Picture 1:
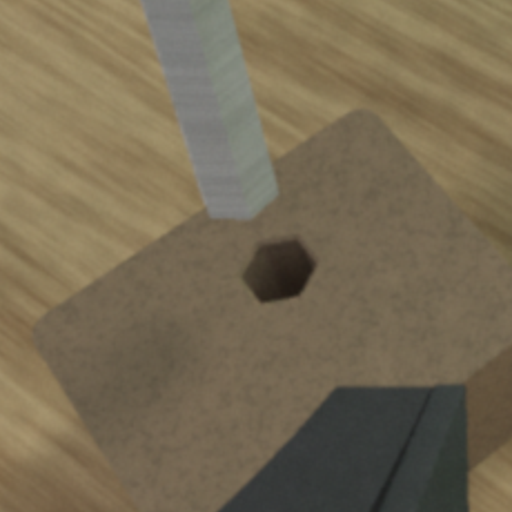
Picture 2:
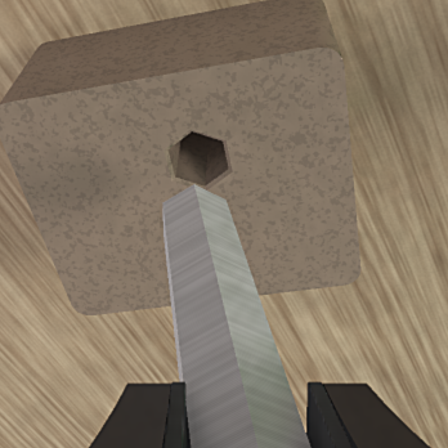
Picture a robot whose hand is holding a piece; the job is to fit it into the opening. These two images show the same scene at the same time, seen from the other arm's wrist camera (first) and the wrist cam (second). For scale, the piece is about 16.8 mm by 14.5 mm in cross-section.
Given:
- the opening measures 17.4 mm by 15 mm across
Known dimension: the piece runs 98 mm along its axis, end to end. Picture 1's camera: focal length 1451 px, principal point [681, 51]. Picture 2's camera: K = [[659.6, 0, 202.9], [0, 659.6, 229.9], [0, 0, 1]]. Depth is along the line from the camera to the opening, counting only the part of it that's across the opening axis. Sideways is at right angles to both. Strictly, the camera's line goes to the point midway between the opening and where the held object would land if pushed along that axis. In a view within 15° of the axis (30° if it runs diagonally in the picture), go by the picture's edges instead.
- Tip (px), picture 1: [239, 193]
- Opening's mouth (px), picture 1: [278, 269]
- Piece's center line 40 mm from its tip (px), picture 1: [198, 50]
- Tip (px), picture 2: [194, 218]
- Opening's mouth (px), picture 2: [198, 161]
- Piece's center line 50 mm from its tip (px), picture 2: [222, 344]
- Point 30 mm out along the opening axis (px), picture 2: [191, 226]
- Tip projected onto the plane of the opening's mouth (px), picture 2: [201, 153]
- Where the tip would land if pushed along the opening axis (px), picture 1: [277, 259]
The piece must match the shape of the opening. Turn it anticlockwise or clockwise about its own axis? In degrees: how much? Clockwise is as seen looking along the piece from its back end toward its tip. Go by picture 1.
Anticlockwise, 11°
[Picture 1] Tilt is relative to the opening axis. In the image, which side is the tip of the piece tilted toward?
Left
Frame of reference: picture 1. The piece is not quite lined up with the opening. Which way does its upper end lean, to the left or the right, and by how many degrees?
To the right, 9°
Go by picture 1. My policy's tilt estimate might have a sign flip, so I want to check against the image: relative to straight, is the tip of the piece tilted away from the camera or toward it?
The tip is tilted toward the camera.
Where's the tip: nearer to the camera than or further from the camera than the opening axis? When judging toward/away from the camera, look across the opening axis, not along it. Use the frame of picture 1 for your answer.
Further
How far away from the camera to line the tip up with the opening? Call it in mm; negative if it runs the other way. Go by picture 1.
-2.4
